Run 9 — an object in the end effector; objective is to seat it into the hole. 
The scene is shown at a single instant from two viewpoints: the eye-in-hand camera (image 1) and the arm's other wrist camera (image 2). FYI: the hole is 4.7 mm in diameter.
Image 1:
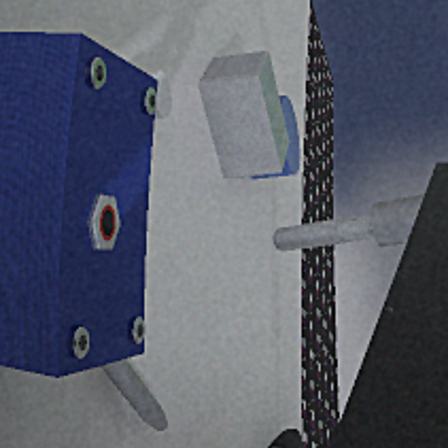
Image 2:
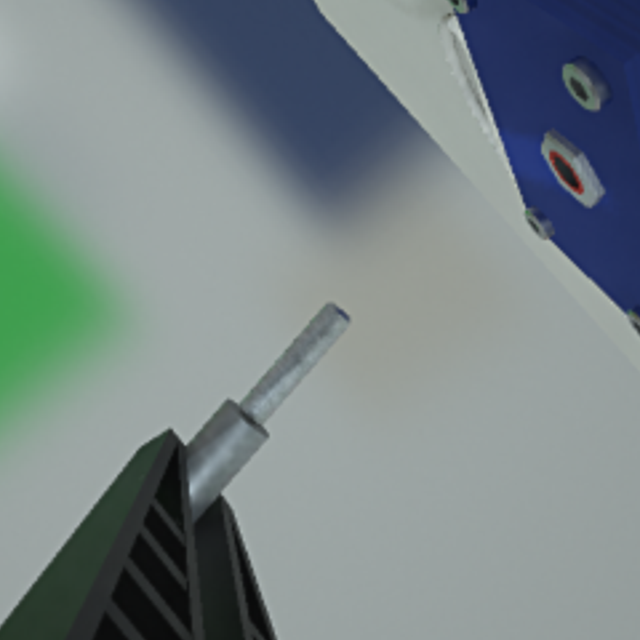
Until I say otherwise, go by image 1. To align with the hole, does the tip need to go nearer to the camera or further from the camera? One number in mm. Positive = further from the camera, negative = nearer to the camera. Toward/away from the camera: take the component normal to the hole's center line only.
-0.3
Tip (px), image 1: x=277, y=240
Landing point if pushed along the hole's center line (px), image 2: x=563, y=166
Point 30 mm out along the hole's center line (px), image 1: x=269, y=235
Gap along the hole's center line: 31.3 mm
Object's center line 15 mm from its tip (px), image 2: x=263, y=400

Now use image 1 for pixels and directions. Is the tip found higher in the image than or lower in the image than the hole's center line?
Lower
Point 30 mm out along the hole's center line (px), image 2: x=354, y=309

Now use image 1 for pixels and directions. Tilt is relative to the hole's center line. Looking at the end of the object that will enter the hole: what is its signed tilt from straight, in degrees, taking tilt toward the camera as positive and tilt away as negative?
-12°

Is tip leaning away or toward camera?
away

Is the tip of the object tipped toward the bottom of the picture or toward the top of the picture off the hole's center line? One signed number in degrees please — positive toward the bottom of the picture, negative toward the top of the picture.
10

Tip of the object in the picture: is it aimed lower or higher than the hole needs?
lower
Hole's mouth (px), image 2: x=566, y=172
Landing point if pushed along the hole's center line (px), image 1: x=108, y=227
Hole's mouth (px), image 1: x=107, y=222
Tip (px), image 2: x=341, y=309
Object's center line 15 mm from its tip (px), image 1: x=360, y=227
